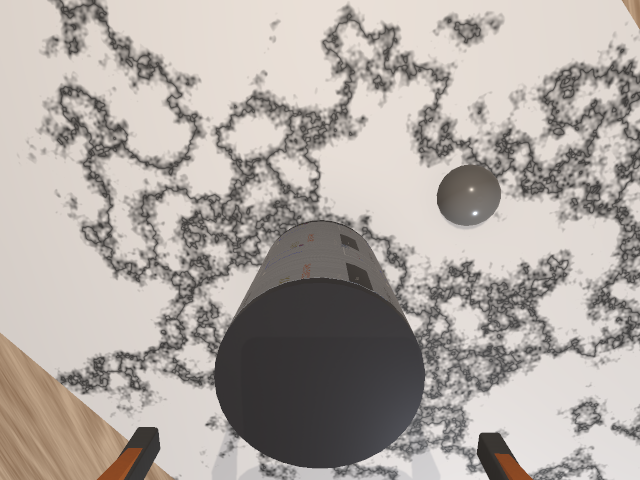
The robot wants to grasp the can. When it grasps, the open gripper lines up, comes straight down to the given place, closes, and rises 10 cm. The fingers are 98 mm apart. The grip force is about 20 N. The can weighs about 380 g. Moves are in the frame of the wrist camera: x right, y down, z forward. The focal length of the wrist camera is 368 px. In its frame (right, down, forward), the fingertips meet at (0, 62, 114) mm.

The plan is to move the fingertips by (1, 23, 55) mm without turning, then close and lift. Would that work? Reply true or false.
false

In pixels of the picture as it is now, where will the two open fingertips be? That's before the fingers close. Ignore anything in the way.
(213, 423) and (427, 426)
